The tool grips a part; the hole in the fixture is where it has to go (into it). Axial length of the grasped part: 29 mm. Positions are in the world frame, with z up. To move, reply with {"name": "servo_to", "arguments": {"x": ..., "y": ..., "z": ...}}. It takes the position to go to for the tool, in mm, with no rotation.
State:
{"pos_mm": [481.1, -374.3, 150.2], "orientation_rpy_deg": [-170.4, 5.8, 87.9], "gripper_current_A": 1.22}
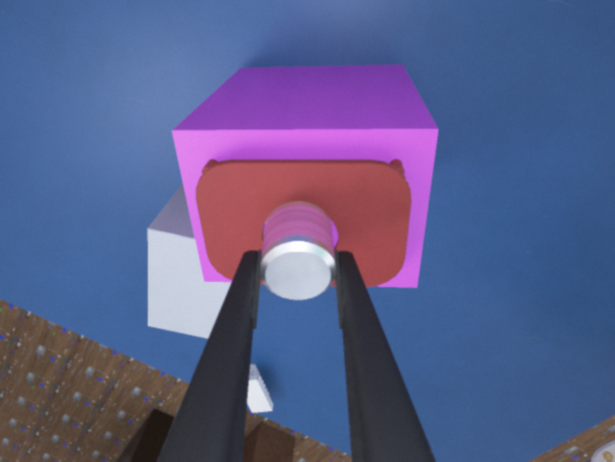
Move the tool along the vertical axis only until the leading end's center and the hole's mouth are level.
{"name": "servo_to", "arguments": {"x": 481.1, "y": -374.3, "z": 147.4}}
